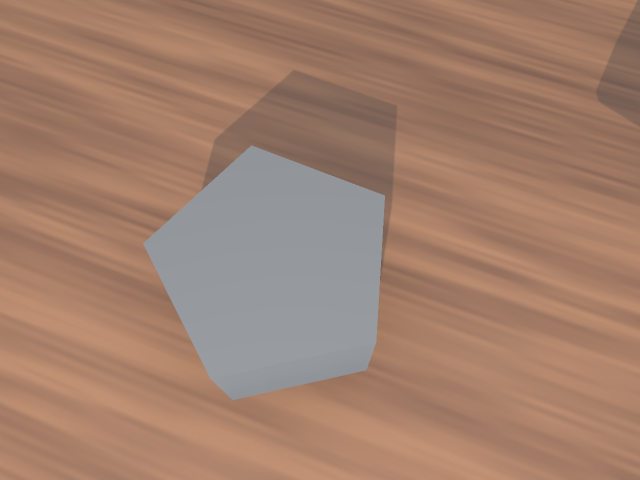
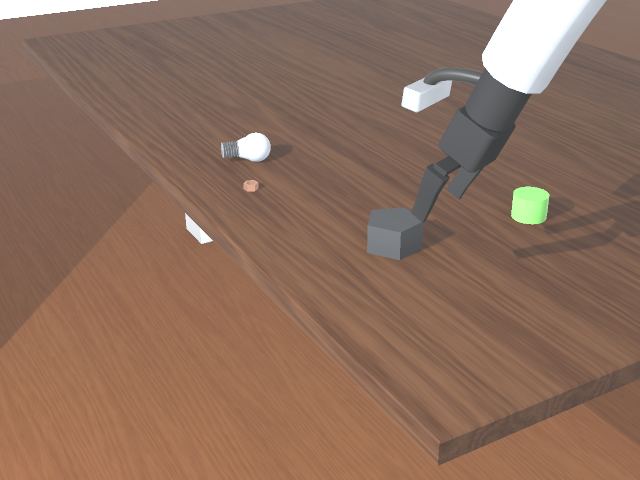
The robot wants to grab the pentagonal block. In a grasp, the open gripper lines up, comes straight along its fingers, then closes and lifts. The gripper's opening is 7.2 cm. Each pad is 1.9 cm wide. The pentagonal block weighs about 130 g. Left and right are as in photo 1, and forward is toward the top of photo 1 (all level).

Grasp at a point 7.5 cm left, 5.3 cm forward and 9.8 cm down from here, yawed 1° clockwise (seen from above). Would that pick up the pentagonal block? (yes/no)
yes
